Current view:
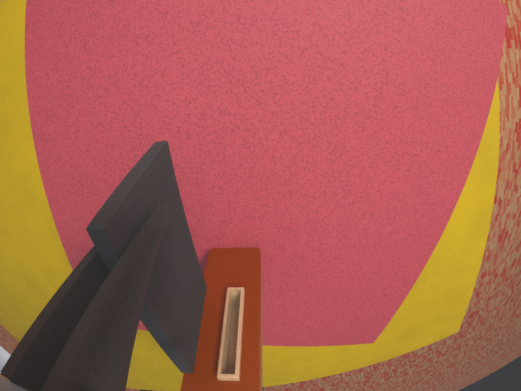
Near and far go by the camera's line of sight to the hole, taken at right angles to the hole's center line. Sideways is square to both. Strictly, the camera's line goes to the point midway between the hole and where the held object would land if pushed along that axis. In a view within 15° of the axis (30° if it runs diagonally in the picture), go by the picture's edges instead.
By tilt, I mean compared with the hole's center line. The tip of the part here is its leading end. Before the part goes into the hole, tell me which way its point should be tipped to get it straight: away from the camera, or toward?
Toward
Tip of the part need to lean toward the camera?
Yes
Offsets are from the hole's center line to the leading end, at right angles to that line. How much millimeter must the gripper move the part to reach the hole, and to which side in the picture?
24.1 mm to the right
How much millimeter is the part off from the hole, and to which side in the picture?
24.1 mm to the left
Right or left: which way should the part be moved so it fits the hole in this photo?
right
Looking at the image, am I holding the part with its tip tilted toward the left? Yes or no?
No
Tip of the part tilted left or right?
Right
